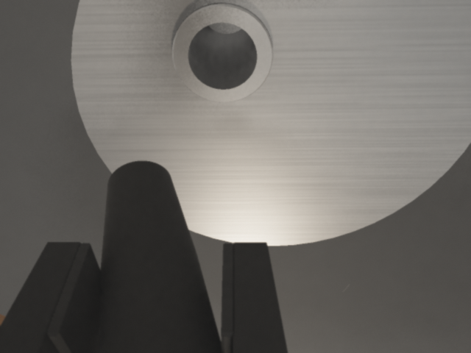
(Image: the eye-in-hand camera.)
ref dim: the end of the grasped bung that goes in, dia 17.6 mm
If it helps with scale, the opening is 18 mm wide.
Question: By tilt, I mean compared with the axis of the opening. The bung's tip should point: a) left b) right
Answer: b

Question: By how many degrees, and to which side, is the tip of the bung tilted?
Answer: 16° to the left

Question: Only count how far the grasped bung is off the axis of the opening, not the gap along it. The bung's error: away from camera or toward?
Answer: Away from the camera.

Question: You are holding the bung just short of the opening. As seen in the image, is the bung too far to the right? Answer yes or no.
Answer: No

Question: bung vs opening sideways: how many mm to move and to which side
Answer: 12.9 mm, right

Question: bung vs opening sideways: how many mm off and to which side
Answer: 12.9 mm, left
